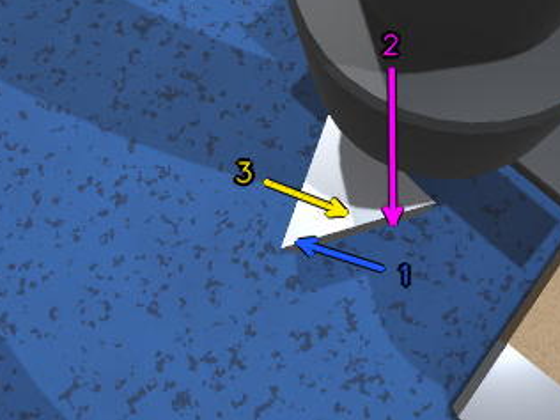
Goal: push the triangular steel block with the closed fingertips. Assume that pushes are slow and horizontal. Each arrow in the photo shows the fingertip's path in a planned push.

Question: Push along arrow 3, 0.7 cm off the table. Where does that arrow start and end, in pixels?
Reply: From [266, 182] to [344, 212]

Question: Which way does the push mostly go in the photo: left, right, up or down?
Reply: right

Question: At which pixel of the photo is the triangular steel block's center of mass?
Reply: [352, 189]

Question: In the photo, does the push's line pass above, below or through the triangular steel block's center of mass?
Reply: Below it

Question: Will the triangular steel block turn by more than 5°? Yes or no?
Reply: Yes
